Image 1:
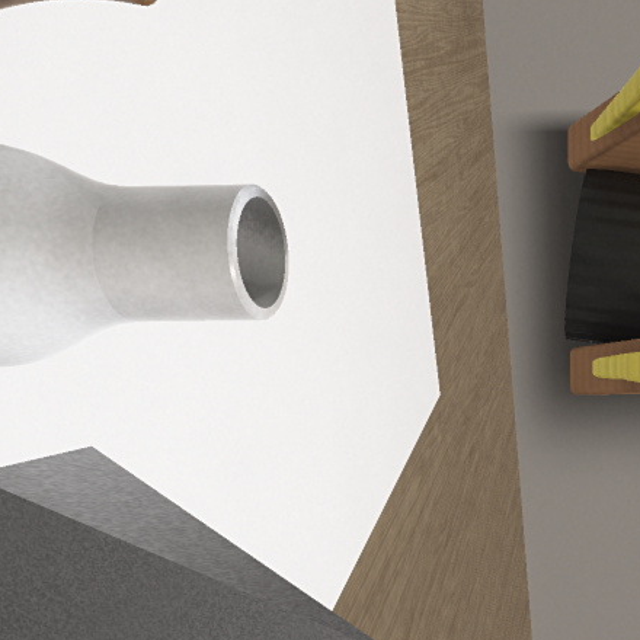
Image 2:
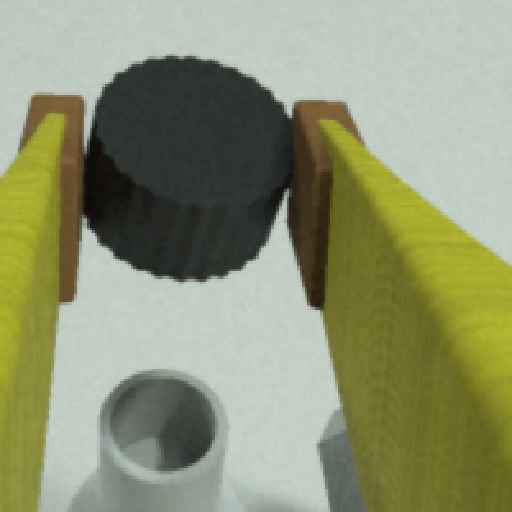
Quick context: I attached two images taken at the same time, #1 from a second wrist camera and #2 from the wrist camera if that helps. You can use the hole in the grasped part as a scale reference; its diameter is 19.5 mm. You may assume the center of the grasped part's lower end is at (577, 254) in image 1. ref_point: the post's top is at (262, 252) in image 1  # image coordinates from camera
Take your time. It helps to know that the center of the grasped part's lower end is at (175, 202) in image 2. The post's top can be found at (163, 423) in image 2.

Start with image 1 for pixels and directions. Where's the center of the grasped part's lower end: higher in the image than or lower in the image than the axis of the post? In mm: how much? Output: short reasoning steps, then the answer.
Leading end at (577, 254), post at (262, 252)
Gap along the axis ≈ 44.2 mm
Pushed straight on, it lands at (277, 258)
Its miss has a component of 5.9 px toward the bottom of the picture
Scale that way ≈ 7.03 px/mm
Offset = 5.9 / 7.03 = 0.8 mm
Answer: 0.8 mm lower
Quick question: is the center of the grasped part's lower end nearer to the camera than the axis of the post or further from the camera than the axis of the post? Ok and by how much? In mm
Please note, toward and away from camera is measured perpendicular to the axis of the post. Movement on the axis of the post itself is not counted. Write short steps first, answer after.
Image 1: leading end at (577, 254), post at (262, 252)
Image 2: leading end at (175, 202), post at (163, 423)
Let g be the gap along the axis, d the offset away from image 1's camera, and s the offset downward in image 1
s ≈ 0.8 mm
In image 1 it looks 42.4 mm out along the axis: 0.92 g + 0.4 d = 42.4
In image 2 it looks 26.9 mm out along the axis: 0.51 g + 0.84 d + 0.19 s = 26.9
Solving: g = 43.8 mm, d = 5.2 mm
Answer: 5.2 mm further
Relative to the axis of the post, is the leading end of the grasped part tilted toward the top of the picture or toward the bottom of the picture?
up
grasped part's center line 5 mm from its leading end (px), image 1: (611, 259)
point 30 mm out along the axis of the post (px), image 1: (474, 249)
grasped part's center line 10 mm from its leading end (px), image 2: (191, 148)
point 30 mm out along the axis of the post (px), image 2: (171, 301)
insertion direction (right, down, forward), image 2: [-0.02, 0.72, 0.70]
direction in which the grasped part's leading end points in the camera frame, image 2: [-0.17, 0.72, 0.67]
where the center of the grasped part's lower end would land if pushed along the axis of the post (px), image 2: (163, 393)
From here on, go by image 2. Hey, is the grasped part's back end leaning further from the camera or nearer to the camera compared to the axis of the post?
further
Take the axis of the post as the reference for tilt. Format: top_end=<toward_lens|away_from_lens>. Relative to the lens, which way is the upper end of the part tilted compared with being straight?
top_end=away_from_lens
